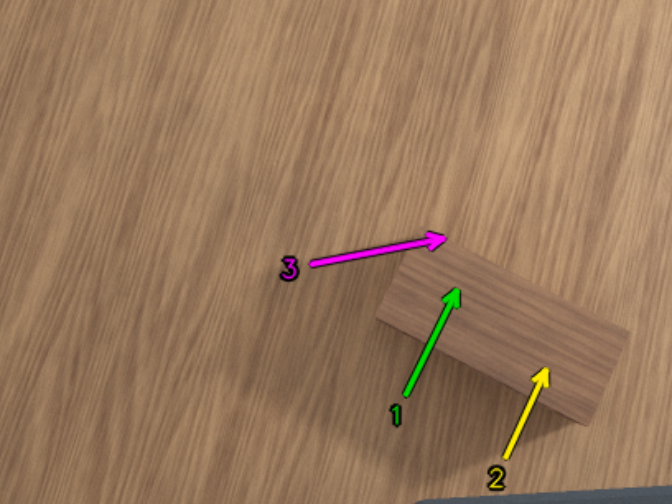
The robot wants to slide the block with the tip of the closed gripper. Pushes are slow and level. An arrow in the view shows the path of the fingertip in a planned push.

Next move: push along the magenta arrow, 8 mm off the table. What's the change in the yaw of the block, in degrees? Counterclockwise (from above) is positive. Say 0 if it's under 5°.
-18
